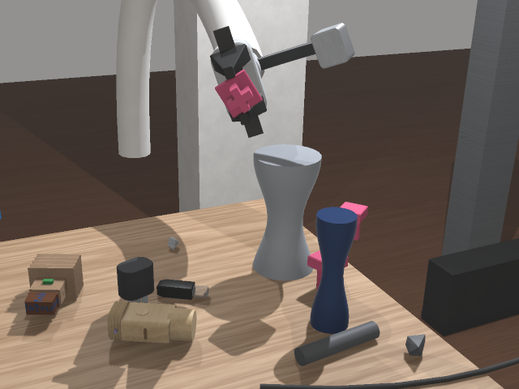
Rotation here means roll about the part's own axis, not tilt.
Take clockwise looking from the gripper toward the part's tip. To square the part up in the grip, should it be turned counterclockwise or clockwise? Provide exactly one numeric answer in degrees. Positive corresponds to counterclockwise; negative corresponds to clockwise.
14
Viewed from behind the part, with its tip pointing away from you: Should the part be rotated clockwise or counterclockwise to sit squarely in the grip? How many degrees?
14 degrees counterclockwise
